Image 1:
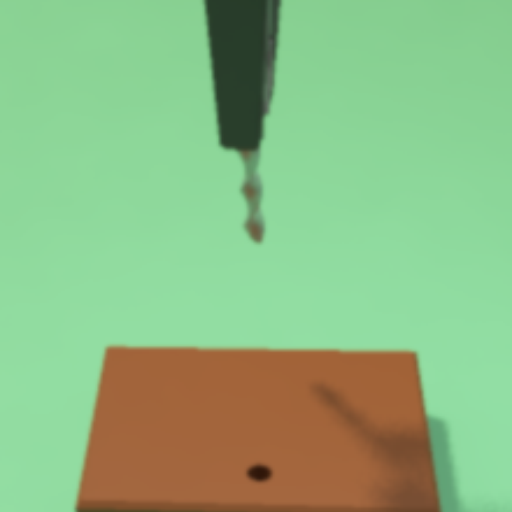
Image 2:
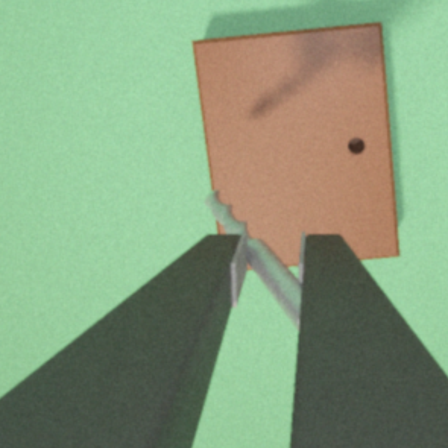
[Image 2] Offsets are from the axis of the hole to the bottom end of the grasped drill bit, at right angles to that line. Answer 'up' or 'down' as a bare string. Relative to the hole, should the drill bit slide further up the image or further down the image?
up
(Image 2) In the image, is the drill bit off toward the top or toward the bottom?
Bottom
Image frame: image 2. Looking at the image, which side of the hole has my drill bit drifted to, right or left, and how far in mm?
Left, 39.4 mm
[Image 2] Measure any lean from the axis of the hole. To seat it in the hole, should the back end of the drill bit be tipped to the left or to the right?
left
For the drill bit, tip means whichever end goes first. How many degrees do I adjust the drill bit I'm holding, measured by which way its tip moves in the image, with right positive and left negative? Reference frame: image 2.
23°
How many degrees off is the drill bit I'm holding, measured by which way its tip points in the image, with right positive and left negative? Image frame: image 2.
-23°
